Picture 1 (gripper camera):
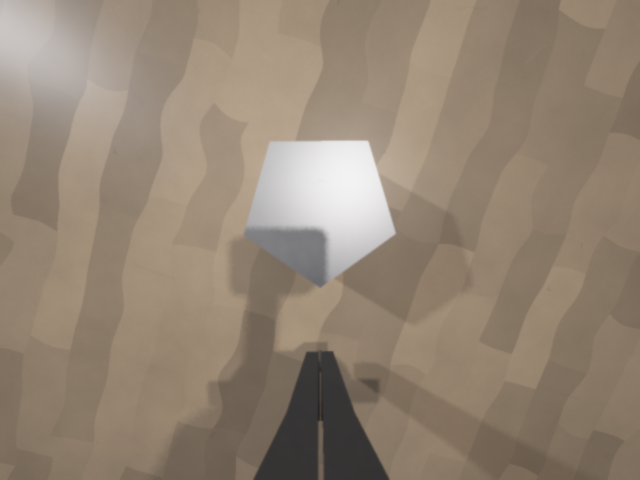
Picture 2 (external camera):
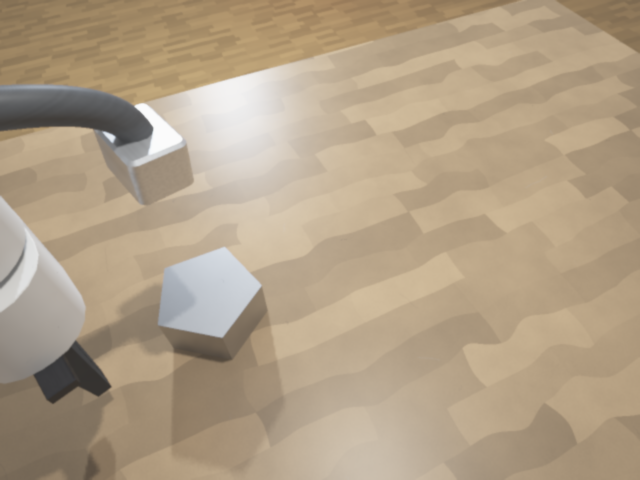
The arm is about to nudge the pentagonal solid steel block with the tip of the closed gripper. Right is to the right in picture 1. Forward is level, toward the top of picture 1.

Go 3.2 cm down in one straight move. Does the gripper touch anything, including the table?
Yes.
